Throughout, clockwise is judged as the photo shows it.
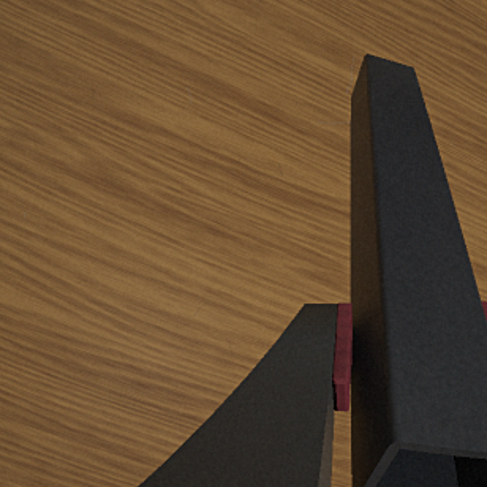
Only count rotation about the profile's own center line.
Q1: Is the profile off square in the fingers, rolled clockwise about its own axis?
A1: yes

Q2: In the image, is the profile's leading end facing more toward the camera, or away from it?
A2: away
